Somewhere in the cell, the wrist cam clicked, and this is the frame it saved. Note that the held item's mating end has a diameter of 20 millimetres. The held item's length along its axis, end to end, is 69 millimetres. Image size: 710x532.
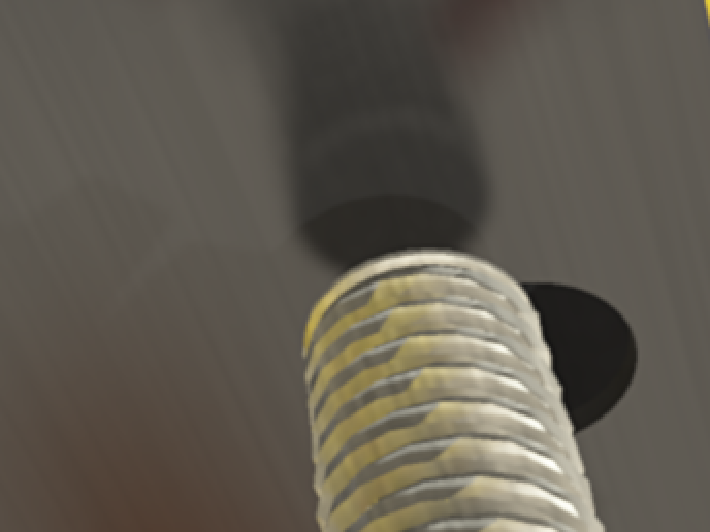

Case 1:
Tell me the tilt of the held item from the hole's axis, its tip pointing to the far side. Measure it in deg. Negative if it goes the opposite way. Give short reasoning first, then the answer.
Tip at x=418, y=331
10 mm back along its center line: x=436, y=428
If it were straight, that would be at x=437, y=424
The difference has a component of 3.4 px to the far side
At about 9.31 px/mm, that's 3.4 / 9.31 = 0.4 mm
Its back end leans asin(0.4 / 10) = 2° that way, so its tip points to the near side
Answer: -2
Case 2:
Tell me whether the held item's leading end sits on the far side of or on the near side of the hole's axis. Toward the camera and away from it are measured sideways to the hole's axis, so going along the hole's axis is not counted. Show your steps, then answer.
Tip at x=418, y=331, hole at x=525, y=367
Gap along the axis ≈ 8.2 mm
Pushed straight in, it lands at x=404, y=264
Its miss has a component of 125.6 px to the near side
Scale that way ≈ 8.24 px/mm
Offset = 125.6 / 8.24 = 15.2 mm
Answer: near side
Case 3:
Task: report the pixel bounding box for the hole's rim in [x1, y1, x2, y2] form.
[414, 282, 637, 447]
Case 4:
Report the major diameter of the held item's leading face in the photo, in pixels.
217 px
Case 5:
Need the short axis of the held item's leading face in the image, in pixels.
155 px
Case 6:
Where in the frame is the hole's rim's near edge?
x=506, y=285
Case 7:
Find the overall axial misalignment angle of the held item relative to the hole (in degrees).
2 degrees
